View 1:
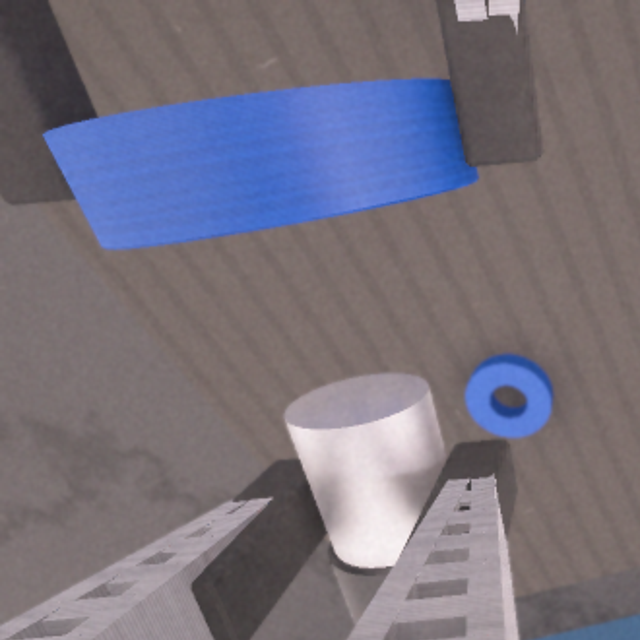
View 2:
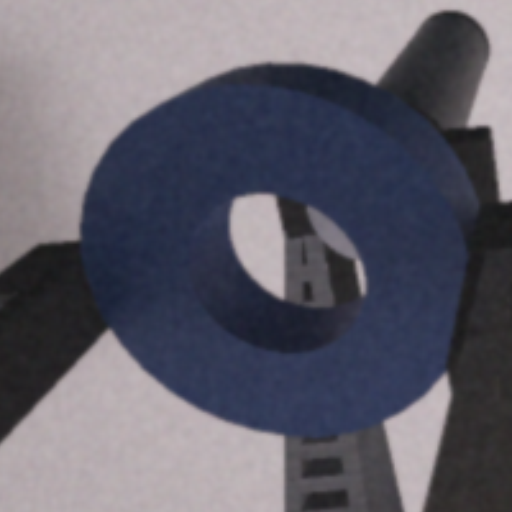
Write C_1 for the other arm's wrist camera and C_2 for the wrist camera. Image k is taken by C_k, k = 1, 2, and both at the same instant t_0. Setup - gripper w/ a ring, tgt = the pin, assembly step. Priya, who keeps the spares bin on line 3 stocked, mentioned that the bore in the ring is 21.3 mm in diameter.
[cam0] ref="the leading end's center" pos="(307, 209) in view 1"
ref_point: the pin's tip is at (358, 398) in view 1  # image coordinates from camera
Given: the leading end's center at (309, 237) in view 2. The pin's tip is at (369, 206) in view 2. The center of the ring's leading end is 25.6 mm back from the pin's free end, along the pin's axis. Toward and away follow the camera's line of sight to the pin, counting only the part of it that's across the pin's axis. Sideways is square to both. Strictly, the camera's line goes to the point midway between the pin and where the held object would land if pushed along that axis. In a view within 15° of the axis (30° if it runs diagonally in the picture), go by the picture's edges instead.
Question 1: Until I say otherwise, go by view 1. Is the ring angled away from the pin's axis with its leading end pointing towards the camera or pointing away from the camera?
Towards
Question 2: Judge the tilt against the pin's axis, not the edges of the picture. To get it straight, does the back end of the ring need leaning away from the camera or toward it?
Toward the camera
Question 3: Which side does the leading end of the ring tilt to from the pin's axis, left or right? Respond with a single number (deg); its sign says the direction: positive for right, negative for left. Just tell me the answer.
+3
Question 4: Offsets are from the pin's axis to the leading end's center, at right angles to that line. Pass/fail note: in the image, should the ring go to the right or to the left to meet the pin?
To the left
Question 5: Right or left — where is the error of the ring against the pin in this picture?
Right
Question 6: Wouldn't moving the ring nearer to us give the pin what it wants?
Yes
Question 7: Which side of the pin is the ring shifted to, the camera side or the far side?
The far side, 6.5 mm.
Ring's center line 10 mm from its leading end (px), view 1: (277, 126)
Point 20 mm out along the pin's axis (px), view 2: (341, 260)
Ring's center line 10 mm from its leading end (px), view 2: (282, 270)
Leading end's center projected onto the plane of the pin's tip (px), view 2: (351, 171)
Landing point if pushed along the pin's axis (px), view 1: (360, 383)
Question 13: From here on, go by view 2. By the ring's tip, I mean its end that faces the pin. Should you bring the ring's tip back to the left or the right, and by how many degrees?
The left, 3°
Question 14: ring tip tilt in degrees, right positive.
3
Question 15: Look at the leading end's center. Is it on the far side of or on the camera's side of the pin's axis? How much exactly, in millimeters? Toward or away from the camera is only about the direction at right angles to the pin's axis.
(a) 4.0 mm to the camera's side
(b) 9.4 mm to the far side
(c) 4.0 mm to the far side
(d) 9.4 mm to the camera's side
a
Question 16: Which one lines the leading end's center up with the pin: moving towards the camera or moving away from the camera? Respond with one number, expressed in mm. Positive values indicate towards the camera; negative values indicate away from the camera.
-4.0
